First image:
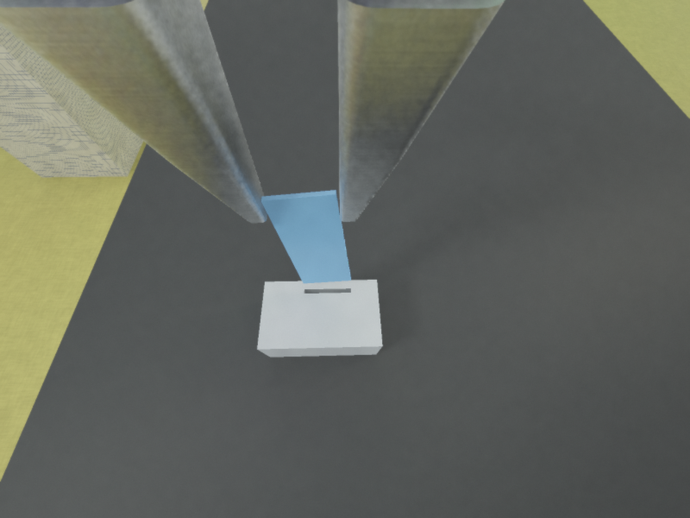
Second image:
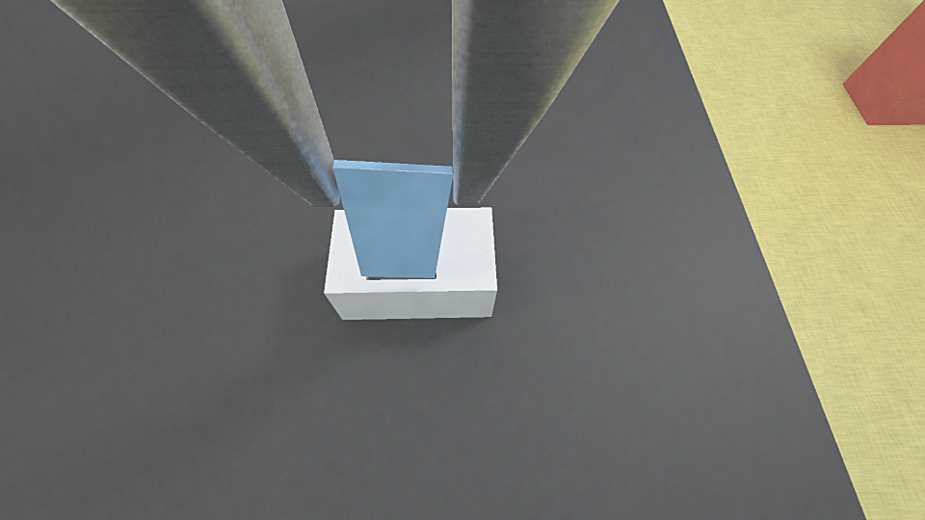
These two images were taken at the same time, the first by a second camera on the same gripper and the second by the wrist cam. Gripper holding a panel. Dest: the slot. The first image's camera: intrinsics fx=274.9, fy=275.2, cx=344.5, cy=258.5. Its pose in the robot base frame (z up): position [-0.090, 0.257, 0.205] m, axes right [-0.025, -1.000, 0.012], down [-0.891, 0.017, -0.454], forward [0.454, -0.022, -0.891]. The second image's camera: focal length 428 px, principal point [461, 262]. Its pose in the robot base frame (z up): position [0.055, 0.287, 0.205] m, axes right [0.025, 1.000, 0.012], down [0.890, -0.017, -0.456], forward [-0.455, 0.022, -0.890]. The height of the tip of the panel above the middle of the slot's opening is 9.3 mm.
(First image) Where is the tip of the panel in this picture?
[327, 280]

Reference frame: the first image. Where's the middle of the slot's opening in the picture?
[327, 291]

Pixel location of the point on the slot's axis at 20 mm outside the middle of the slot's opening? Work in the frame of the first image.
[326, 279]

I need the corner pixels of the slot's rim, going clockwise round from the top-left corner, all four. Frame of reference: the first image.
[304, 289], [351, 288], [351, 292], [304, 293]

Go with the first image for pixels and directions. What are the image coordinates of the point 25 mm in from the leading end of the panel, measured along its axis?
[320, 260]

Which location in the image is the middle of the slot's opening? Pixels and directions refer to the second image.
[401, 276]

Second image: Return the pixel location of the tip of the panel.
[398, 274]

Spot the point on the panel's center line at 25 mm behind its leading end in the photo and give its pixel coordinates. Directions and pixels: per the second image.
[397, 250]

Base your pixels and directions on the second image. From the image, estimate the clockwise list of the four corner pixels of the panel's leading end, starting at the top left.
[361, 271], [434, 273], [434, 278], [361, 276]

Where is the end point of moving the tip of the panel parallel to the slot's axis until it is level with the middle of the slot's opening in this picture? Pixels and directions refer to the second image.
[401, 283]

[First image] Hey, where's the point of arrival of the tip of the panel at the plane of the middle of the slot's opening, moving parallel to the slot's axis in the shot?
[327, 285]

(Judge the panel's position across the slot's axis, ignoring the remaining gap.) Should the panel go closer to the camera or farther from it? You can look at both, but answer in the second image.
Farther

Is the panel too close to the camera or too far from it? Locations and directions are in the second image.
Too close

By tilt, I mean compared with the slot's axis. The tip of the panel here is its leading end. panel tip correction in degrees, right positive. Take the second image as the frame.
5

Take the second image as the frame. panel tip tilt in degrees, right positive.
-5

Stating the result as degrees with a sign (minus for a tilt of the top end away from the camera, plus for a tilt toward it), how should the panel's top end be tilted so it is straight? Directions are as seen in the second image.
-6°

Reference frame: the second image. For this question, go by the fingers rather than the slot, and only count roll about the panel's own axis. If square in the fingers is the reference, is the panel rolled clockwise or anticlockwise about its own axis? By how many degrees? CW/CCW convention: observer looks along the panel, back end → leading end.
0 degrees
